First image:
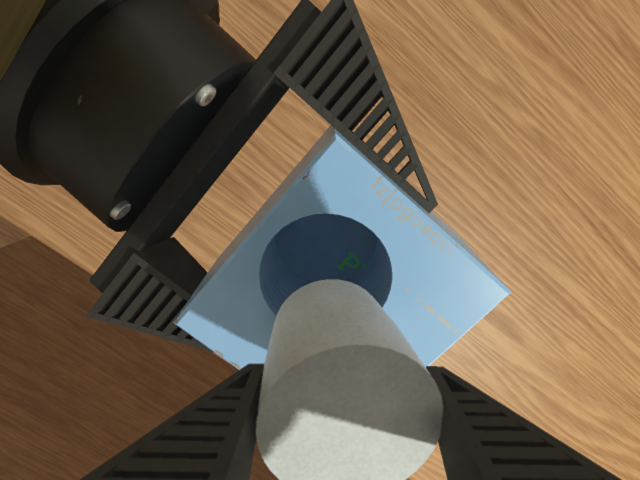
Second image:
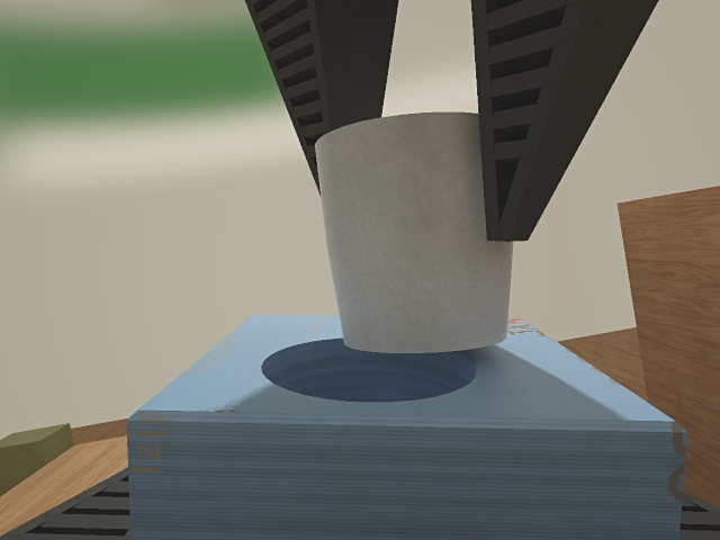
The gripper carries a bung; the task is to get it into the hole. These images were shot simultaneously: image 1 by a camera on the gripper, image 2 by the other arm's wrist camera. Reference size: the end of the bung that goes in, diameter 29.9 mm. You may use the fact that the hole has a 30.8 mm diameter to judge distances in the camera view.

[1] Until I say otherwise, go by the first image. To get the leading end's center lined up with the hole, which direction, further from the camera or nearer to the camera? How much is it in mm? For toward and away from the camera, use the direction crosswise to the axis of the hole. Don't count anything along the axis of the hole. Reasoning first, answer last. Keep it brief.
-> The first image: leading end at (329,330), hole at (325,278)
The second image: leading end at (423,338), hole at (368,363)
Let g be the gap along the axis, d the offset away from the first image's camera, and s the offset to the right in the first image
s ≈ 0.9 mm
In the first image it looks 12.2 mm out along the axis: 0.39 g + 0.92 d - 0.01 s = 12.2
In the second image it looks 4.2 mm out along the axis: 0.96 g + 0.19 d + 0.22 s = 4.2
Solving: g = 1.7 mm, d = 12.6 mm
Answer: 12.6 mm nearer
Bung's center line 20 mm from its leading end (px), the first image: (341,383)
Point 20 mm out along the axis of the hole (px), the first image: (324,320)
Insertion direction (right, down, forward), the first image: [0.02, -0.31, 0.95]
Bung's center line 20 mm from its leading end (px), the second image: (416,215)
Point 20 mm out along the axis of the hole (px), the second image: (370,225)
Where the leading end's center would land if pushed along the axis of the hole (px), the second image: (423,348)
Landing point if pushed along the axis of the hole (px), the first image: (329,326)
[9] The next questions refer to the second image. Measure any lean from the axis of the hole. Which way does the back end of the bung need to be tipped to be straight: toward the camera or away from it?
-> The back end needs to be tipped toward the camera.
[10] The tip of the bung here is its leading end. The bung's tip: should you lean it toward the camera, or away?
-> away
